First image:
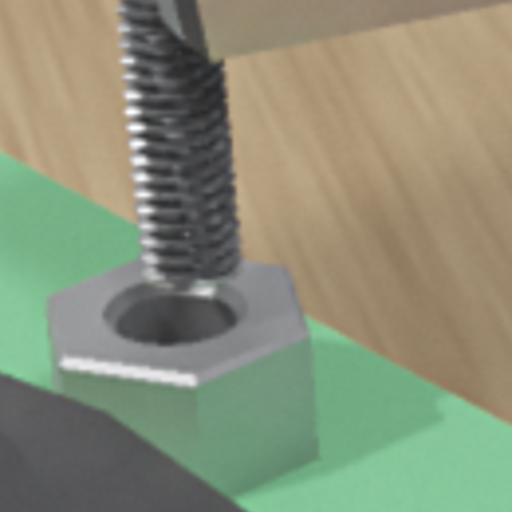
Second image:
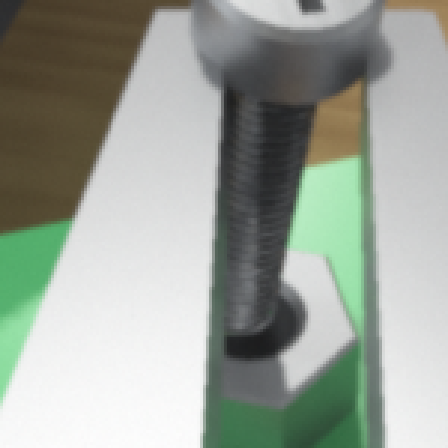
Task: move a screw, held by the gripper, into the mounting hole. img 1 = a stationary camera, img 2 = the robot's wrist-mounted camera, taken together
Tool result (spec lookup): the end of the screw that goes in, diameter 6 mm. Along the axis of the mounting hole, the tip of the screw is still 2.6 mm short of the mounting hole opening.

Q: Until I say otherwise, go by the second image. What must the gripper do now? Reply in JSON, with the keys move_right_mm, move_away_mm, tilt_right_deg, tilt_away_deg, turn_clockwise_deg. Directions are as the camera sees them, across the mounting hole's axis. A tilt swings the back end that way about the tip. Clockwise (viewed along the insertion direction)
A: {"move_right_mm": 1.0, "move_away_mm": 0.8, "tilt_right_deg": -7, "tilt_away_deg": 2, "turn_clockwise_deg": 0}
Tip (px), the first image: (192, 273)
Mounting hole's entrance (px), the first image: (175, 310)
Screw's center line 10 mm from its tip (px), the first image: (177, 104)
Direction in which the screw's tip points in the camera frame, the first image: [0.09, 0.97, 0.21]
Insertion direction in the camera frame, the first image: [0.07, 0.94, 0.33]
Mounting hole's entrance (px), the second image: (249, 316)
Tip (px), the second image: (234, 302)
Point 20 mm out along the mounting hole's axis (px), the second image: (246, 124)
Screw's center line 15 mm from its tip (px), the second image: (259, 165)
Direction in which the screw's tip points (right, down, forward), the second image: [-0.14, 0.66, 0.74]
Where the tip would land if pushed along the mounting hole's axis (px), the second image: (235, 325)
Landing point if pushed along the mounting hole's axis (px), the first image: (195, 314)
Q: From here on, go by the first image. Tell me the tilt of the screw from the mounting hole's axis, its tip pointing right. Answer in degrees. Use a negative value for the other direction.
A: 1
